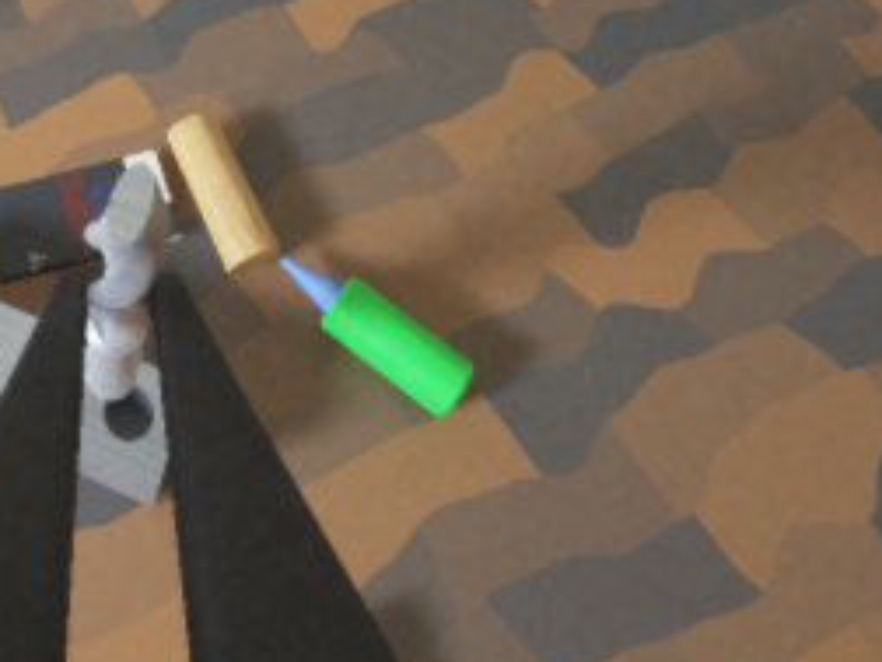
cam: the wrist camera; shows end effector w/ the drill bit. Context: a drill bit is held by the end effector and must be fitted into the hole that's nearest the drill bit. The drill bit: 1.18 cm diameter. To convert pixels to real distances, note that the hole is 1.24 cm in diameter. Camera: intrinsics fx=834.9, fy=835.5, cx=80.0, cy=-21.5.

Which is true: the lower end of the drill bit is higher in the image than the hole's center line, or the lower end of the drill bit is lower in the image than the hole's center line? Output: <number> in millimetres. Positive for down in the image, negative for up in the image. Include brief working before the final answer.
Bottom at (110, 372), hole at (128, 412)
Gap along the axis ≈ 20.6 mm
Pushed straight in, it lands at (110, 390)
Its miss has a component of 21.6 px up in the image
Scale that way ≈ 4.48 px/mm
Offset = 21.6 / 4.48 = 4.8 mm
Final answer: -4.8
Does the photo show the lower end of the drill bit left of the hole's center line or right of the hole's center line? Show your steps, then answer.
Bottom at (110, 372), hole at (128, 412)
Gap along the axis ≈ 20.6 mm
Pushed straight in, it lands at (110, 390)
Its miss has a component of 17.4 px left
Scale that way ≈ 4.06 px/mm
Offset = 17.4 / 4.06 = 4.3 mm
Final answer: left
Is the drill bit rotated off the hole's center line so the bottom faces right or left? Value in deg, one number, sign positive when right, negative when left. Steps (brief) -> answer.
Bottom at (110, 372)
50 mm back along its center line: (117, 314)
If it were straight, that would be at (110, 311)
The difference has a component of 6.8 px right
At about 5.54 px/mm, that's 6.8 / 5.54 = 1.2 mm
Its upper end leans asin(1.2 / 50) = 1° that way, so its bottom points left
Final answer: -1
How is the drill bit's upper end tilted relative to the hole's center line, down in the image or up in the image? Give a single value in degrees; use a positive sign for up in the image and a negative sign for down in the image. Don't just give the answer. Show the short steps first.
Bottom at (110, 372)
50 mm back along its center line: (117, 314)
If it were straight, that would be at (110, 311)
The difference has a component of 3.1 px down in the image
At about 5.77 px/mm, that's 3.1 / 5.77 = 0.5 mm
Its upper end leans asin(0.5 / 50) = 1° that way, so its bottom points up in the image
Final answer: -1
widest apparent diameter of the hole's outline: 56 px
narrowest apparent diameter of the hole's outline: 50 px
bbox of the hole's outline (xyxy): [103, 384, 154, 441]
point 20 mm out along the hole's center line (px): (130, 396)
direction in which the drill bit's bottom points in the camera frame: [0.00, 0.59, 0.81]
